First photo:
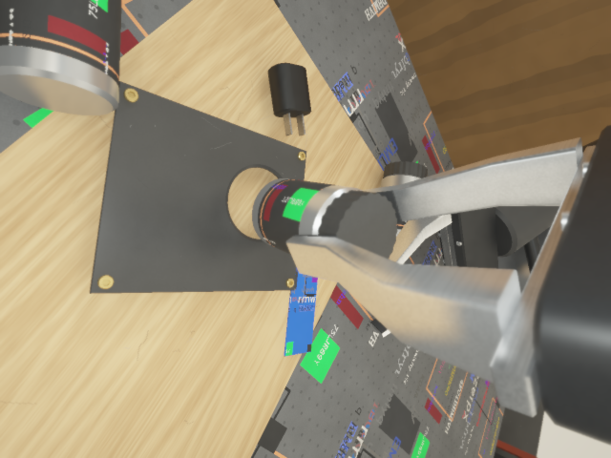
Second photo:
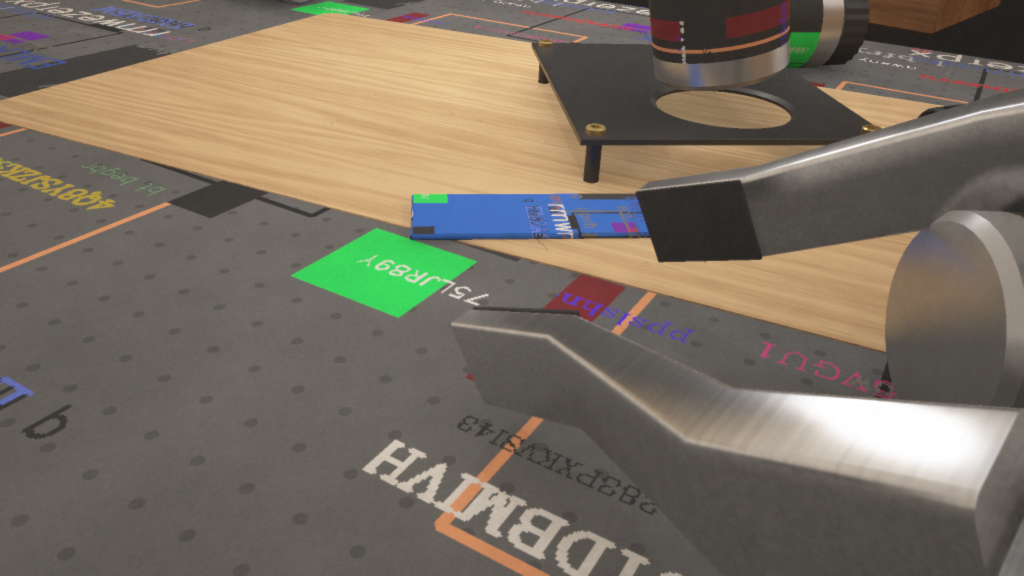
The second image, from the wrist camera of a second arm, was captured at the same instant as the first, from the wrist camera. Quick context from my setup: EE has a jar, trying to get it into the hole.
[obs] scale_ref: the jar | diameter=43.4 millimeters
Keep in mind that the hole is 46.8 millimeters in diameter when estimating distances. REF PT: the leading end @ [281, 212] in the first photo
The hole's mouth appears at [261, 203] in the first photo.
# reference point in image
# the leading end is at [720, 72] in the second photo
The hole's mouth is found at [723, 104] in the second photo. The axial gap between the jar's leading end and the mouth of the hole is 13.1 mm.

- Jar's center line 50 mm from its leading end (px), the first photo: [333, 227]
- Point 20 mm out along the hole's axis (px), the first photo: [279, 201]
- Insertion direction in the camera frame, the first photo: [-0.66, 0.00, 0.75]
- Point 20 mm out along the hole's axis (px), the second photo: [733, 46]
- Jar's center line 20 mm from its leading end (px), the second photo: [718, 10]
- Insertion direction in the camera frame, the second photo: [-0.04, 0.86, 0.50]
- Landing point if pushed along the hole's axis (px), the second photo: [714, 110]
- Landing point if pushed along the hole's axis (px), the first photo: [269, 213]

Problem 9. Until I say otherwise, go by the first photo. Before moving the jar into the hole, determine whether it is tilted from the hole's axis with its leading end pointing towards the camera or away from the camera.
Away

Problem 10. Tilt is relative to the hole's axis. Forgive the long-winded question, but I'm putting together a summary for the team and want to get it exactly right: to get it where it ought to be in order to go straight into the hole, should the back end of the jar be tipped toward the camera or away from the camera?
Away

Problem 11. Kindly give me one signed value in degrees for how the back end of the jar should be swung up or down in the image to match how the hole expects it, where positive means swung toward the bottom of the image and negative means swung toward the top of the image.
-11°

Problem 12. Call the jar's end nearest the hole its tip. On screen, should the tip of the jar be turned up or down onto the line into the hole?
down

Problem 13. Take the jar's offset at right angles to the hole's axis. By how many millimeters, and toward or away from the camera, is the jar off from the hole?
5.5 mm away from the camera.

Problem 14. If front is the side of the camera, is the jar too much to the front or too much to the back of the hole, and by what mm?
Too much to the back, 5.5 mm.

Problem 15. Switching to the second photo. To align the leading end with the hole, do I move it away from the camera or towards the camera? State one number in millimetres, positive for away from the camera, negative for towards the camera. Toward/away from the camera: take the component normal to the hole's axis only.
8.4

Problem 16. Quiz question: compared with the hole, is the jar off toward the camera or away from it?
Toward it

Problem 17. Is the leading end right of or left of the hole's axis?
Left
